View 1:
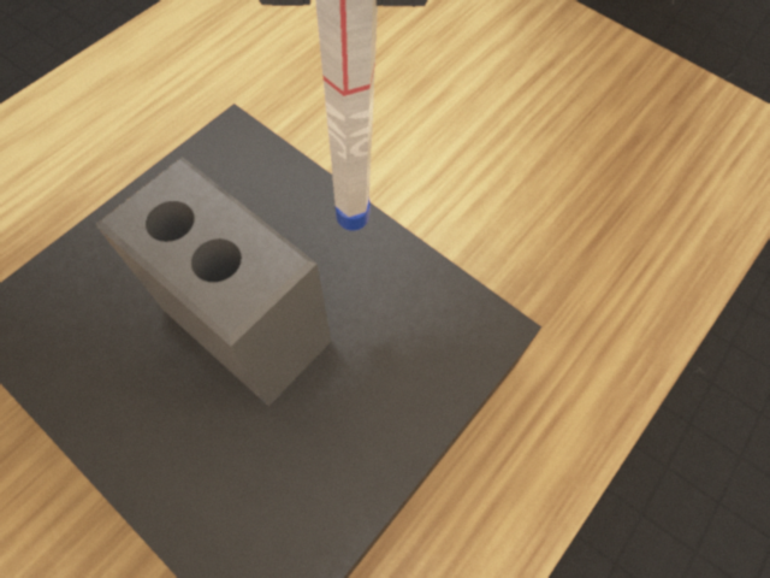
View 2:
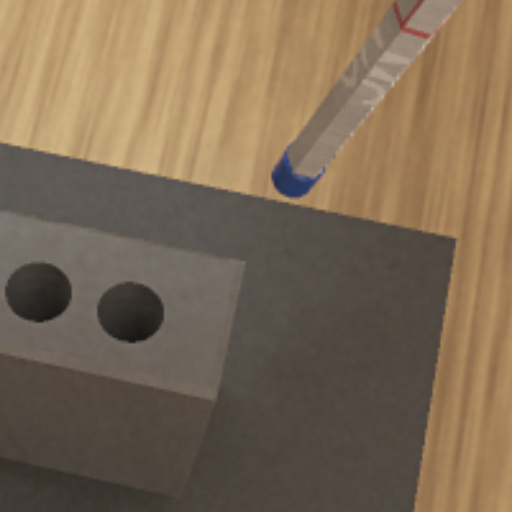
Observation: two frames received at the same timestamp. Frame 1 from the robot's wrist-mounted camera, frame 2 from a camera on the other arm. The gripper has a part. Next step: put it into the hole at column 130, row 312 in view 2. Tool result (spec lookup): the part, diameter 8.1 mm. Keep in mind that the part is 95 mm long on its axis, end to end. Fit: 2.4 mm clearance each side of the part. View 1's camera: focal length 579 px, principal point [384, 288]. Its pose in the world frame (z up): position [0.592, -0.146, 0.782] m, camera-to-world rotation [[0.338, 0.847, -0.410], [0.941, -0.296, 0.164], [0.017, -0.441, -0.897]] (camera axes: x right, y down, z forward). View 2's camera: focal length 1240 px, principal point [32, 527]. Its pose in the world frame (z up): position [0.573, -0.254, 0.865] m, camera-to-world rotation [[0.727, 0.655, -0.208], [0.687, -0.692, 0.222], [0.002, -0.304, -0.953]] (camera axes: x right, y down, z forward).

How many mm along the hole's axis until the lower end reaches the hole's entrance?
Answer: 13.2 mm

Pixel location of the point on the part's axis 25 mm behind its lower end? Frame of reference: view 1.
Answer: [351, 170]

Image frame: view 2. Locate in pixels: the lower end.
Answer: [290, 179]

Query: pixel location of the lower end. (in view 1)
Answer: [352, 216]

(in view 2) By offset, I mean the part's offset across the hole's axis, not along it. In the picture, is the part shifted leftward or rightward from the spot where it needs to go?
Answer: It's shifted rightward.

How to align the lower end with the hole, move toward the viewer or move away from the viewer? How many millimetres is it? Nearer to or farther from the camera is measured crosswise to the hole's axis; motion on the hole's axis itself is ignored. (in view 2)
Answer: Toward, 27.8 mm

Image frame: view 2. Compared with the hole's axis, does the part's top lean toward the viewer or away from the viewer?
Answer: Toward

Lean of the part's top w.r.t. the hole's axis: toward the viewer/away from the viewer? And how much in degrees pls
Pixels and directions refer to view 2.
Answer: Toward, 7°

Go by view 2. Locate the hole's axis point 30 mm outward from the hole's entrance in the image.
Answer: [144, 228]

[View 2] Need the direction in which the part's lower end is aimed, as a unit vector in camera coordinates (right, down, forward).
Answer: [-0.12, 0.14, 0.98]

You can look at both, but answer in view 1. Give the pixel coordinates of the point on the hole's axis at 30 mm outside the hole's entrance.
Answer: [181, 191]

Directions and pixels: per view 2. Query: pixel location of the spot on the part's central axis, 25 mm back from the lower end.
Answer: [338, 117]

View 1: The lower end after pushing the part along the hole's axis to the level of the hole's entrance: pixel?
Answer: [354, 244]

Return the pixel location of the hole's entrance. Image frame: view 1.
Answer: [216, 260]

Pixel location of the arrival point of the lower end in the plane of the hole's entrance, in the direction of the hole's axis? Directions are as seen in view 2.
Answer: [277, 218]

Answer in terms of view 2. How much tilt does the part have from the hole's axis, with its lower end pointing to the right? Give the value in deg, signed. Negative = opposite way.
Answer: -9
